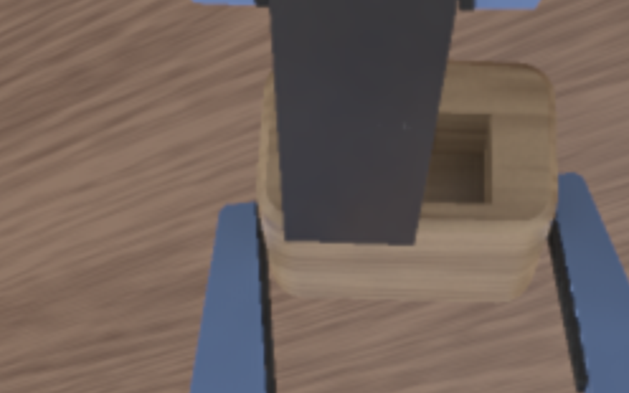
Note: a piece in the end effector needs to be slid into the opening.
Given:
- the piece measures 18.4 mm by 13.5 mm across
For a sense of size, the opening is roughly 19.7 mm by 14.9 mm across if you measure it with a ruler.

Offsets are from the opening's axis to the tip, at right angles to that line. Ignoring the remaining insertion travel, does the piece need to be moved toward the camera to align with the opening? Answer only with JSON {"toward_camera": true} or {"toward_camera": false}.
{"toward_camera": false}
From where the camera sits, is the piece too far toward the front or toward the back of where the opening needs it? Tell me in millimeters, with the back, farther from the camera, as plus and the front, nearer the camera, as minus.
-11.7 mm
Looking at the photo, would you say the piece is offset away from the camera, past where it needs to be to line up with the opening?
No
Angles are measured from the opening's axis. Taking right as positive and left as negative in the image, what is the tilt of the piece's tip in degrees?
-2°
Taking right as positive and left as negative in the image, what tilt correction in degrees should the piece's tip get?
2°
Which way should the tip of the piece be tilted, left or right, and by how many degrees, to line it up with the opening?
Right, 2 degrees
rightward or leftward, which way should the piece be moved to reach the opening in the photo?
rightward
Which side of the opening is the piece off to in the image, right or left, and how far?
Left, 11.2 mm
